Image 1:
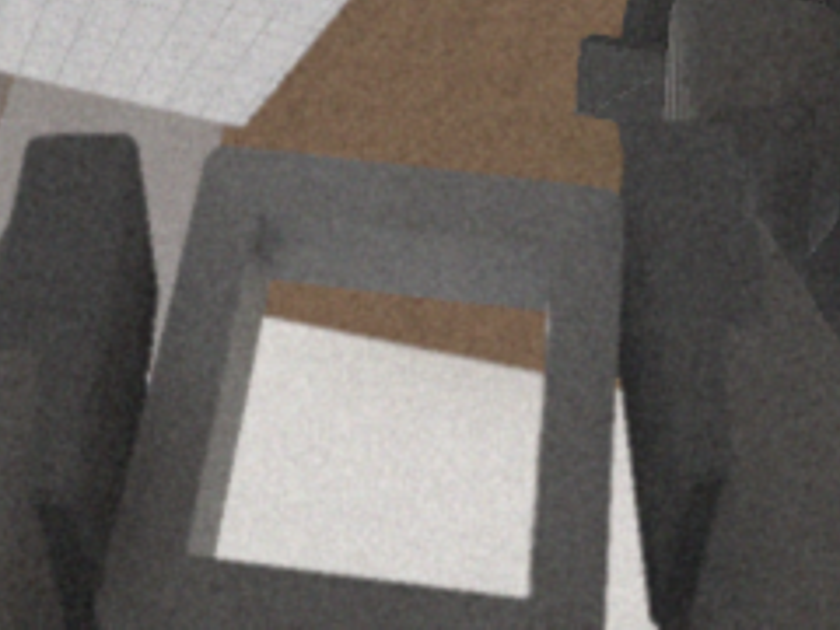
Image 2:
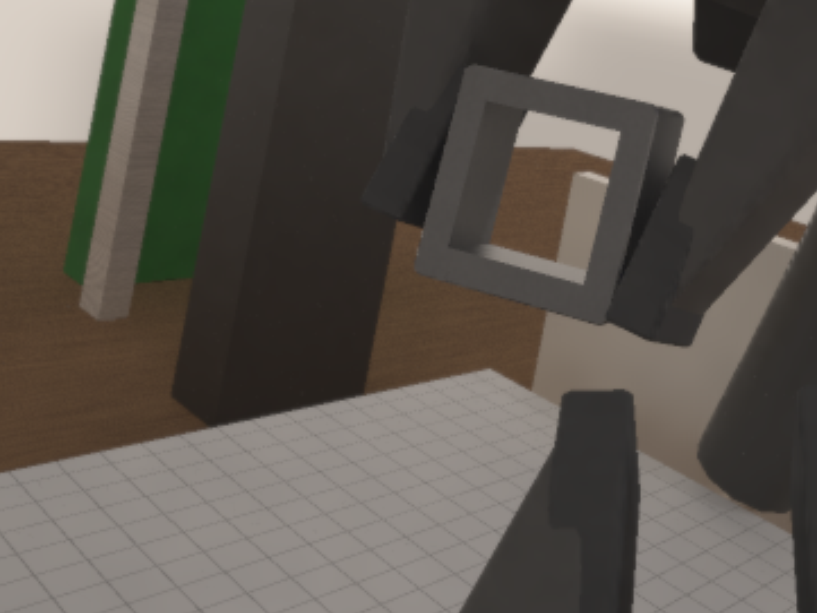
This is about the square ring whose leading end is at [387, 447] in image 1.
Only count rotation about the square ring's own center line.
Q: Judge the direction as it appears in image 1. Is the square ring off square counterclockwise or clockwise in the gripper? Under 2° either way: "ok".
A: Clockwise

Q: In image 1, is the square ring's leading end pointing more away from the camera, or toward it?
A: Away
